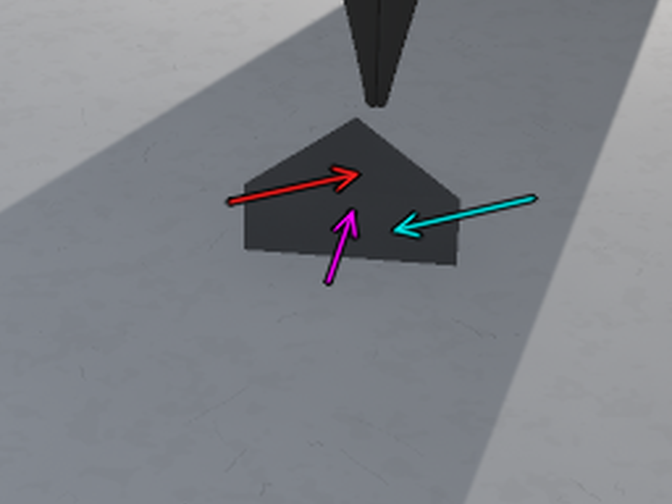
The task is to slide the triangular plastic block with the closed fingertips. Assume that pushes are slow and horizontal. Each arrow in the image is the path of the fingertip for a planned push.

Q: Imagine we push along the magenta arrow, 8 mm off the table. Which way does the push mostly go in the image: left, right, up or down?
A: up

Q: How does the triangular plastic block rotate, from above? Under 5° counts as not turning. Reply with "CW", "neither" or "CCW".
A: neither
